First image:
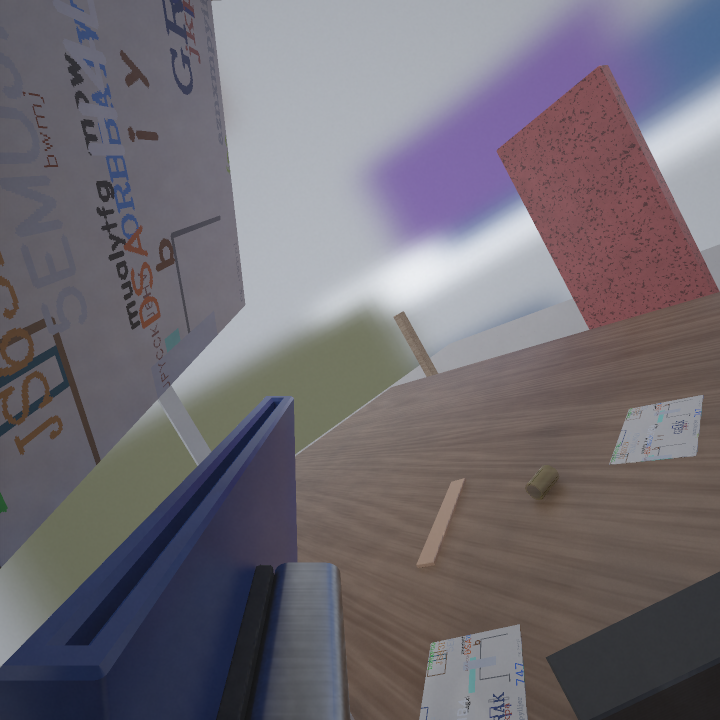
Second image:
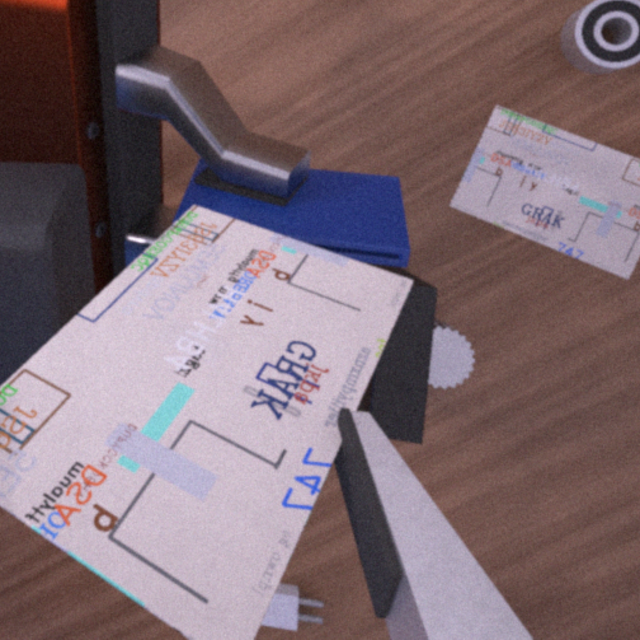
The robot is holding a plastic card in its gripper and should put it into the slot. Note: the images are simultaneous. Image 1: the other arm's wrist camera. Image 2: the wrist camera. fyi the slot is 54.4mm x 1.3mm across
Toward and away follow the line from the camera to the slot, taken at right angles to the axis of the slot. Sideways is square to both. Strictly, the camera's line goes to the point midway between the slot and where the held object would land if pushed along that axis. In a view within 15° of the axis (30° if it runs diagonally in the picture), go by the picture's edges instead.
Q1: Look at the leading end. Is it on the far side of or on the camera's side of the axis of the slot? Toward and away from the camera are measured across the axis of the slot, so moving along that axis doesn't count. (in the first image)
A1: far side
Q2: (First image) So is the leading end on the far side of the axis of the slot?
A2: yes
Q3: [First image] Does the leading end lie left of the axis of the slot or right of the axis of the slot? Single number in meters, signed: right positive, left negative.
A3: -0.006
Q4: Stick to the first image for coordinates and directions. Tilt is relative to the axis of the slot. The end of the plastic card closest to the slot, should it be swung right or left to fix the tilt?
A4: It should be swung left.
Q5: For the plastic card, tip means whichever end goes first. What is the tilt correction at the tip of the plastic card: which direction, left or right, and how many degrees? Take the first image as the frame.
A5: Left, 6°
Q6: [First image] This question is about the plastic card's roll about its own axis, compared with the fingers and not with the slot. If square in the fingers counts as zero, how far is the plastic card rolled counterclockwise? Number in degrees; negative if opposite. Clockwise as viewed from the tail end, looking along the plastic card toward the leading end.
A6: 1
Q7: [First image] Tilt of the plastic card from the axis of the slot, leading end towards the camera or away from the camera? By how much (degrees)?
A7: away, 17°
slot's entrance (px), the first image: (231, 452)
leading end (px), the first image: (175, 378)
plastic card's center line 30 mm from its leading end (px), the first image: (113, 78)
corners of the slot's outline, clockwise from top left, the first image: (272, 399), (279, 399), (98, 622), (75, 622)
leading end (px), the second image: (294, 240)
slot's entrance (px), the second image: (285, 244)
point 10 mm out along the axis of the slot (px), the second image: (282, 267)
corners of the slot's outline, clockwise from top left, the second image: (184, 230), (395, 255), (394, 260), (184, 234)
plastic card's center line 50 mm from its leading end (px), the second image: (190, 379)
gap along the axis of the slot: 0.008 m
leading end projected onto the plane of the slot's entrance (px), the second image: (296, 221)
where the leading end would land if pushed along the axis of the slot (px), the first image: (179, 445)
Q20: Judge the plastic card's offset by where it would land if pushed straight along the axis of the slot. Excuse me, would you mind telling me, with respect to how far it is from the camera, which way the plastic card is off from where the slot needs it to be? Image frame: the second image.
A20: Too near the camera
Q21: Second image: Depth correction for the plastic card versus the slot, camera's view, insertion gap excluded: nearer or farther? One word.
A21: farther
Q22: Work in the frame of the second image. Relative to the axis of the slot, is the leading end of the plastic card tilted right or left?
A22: right
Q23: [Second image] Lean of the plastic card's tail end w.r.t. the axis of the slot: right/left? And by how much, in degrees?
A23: left, 18°
